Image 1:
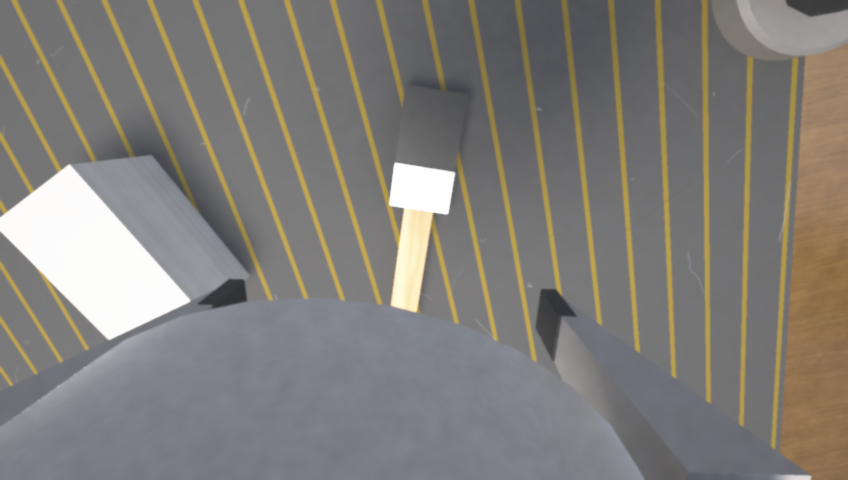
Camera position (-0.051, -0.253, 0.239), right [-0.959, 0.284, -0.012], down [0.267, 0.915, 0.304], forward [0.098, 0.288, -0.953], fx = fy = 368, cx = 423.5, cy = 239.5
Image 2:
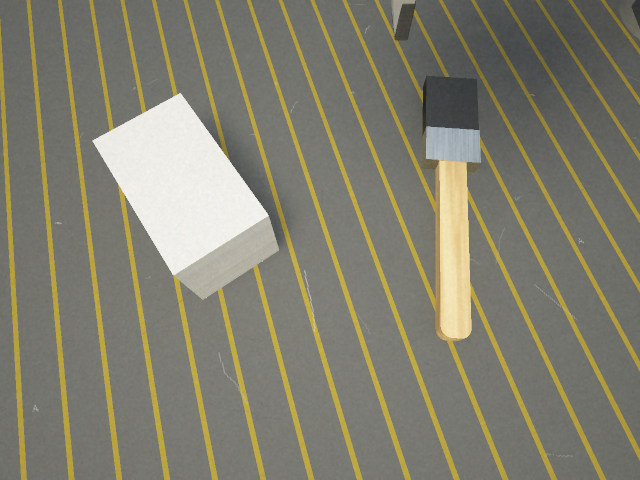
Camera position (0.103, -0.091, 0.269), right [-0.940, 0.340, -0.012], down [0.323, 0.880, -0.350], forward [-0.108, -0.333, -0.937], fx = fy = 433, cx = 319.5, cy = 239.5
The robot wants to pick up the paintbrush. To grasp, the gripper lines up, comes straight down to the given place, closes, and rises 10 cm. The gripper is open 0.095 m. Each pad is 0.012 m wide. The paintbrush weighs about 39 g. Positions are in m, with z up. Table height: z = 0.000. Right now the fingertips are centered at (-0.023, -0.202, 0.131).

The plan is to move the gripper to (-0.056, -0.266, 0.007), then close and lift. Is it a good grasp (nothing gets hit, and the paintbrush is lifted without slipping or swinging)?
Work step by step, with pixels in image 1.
Open fingertips: (350, 94) and (511, 99)
Their height above the table: 0.007 m
Way in: clear.
The fingers overlap it by 0.005 m from their tips.
Width at the pads: 0.037 m
Once gripped, the pads press on it head-on.
Weight: about 39 g
Center of mass: (417, 218), 0.075 m horizontally from the middle of where it's gripped
The pads can hold that.
Answer: Yes
